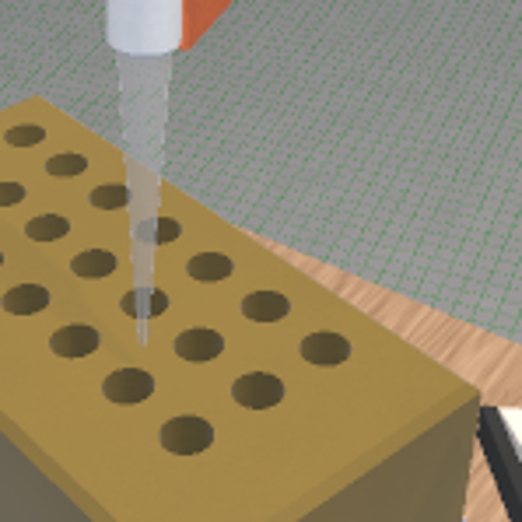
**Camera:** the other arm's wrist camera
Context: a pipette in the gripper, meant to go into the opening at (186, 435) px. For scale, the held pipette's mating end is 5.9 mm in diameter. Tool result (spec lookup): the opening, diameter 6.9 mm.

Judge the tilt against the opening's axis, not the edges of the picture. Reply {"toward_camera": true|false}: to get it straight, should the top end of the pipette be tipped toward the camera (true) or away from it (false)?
{"toward_camera": true}
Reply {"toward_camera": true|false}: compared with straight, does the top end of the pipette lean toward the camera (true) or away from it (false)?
{"toward_camera": false}
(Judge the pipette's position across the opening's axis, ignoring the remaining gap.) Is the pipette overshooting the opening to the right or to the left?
left
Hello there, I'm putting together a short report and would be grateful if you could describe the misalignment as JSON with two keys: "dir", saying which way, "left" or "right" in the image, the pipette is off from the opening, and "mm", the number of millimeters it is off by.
{"dir": "left", "mm": 4.5}
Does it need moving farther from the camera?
No.
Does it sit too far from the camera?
Yes.
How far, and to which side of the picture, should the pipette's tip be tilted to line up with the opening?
4.6° to the right
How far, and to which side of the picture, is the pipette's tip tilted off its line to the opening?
4.6° to the left
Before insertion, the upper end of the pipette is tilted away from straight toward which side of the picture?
Right
